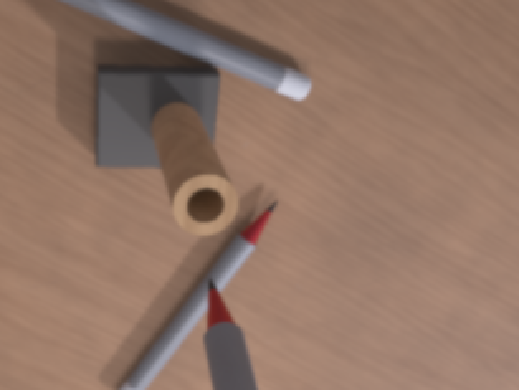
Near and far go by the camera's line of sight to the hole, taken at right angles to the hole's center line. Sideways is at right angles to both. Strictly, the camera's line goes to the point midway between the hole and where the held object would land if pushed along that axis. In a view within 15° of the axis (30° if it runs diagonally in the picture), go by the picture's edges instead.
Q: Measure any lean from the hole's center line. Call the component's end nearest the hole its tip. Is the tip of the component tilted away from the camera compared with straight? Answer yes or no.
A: no

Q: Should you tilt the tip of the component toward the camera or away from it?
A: away

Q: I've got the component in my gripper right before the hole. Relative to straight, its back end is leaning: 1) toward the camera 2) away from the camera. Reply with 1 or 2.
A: 2

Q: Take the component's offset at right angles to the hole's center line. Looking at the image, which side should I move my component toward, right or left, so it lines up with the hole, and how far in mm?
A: Right, 5 mm

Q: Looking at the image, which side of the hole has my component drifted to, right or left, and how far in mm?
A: Left, 5 mm

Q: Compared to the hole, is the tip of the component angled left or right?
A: Right.

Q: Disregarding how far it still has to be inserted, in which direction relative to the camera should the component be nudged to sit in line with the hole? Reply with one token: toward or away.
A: toward

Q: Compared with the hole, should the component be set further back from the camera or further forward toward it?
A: Further forward

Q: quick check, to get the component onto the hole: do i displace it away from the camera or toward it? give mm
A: toward the camera, 2 mm
